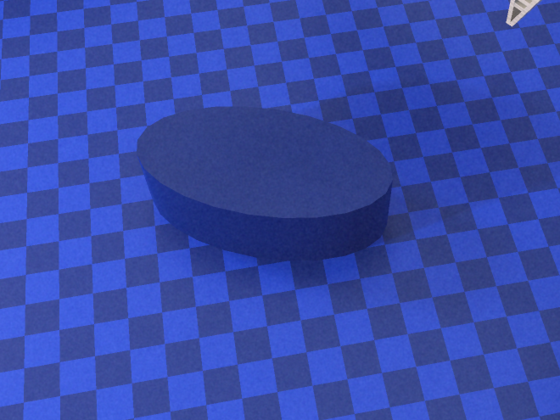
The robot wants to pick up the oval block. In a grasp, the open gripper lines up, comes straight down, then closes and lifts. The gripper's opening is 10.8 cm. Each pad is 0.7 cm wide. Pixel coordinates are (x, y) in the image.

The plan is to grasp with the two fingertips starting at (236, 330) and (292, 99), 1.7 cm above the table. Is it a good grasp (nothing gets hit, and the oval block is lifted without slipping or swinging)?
Yes.
